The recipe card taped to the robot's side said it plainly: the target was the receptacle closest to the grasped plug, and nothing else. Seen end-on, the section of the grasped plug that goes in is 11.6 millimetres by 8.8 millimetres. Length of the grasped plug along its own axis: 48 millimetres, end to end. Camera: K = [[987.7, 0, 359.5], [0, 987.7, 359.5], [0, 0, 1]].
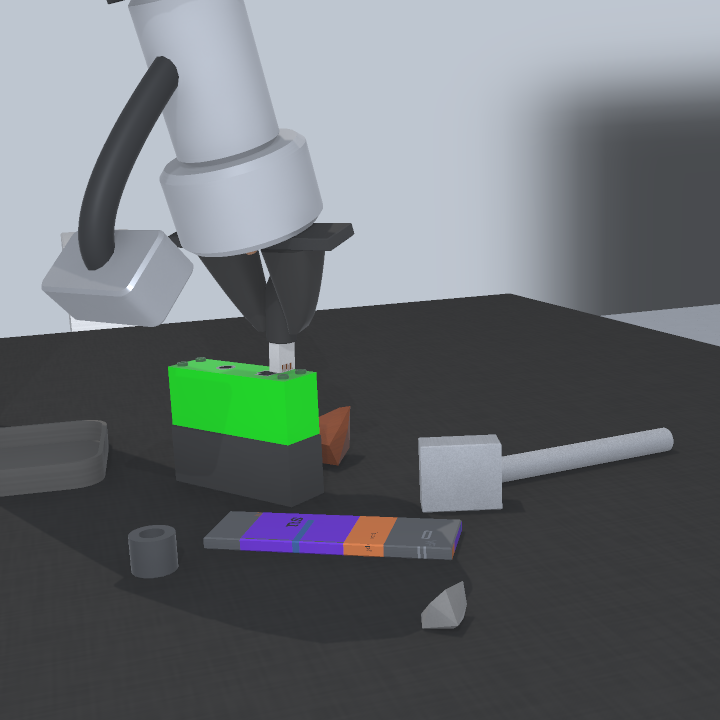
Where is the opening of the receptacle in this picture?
(270, 372)
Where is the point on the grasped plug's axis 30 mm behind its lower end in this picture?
(281, 311)
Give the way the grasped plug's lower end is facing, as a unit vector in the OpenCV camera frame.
[0.00, 0.97, 0.23]
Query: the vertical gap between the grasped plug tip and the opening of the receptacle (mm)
1.9 mm
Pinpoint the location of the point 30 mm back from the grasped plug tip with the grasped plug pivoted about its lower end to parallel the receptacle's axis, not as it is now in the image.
(278, 310)
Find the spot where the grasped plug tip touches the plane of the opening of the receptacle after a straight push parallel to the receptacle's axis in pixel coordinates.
(282, 374)
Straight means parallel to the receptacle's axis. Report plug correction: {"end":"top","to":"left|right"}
{"end":"top","to":"left"}
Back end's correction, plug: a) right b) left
b
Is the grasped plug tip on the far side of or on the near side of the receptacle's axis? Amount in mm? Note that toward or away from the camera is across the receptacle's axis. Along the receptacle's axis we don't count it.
Can't tell exactly from this view: somewhere between 7.0 mm to the near side and 4.0 mm to the far side. A closer look or another angle would help.
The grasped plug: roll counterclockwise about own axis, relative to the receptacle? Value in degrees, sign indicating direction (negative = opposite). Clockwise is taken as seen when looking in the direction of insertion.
0
